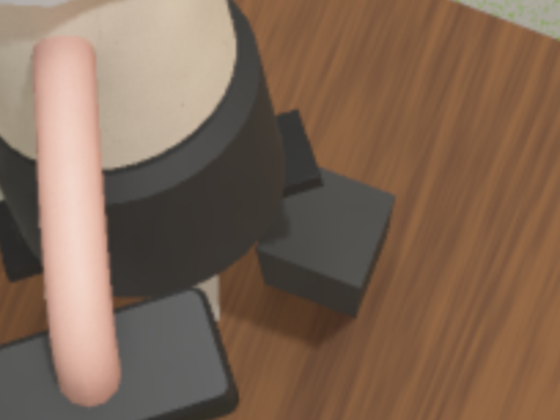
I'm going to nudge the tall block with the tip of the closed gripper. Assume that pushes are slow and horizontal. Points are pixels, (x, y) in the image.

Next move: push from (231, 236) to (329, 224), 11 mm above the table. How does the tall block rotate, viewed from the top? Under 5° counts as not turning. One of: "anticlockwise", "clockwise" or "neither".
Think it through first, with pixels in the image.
In the image, it goes mostly right.
The center of mass is at (325, 242). Projected to the push's height, it's at (325, 255).
The push's line passes above the center of mass.
Pushing right, above the center of mass, turns it clockwise.
Answer: clockwise
